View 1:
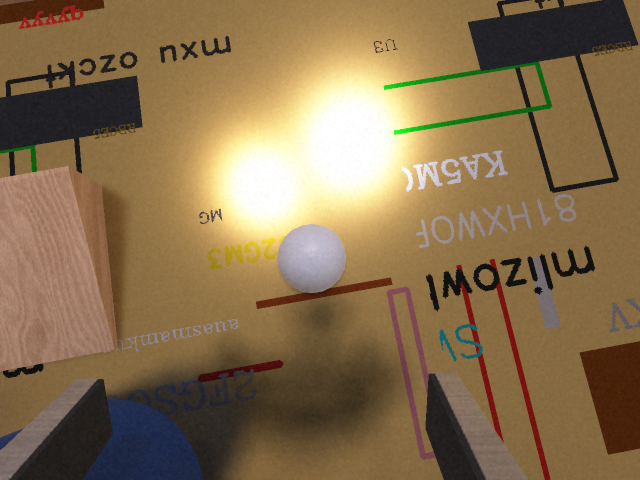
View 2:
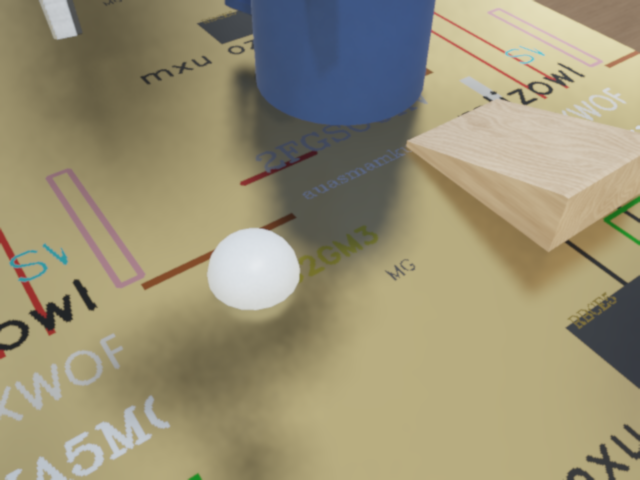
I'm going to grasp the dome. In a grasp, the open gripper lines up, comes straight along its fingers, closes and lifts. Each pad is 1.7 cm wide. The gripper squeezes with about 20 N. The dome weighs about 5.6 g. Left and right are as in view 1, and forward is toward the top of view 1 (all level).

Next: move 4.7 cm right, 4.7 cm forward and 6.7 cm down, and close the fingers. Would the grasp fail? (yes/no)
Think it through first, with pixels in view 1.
Open fingertips: (297, 262) and (487, 259)
Their height above the table: 1.1 cm
Way in: a finger hits the dome at (296, 264).
Answer: yes
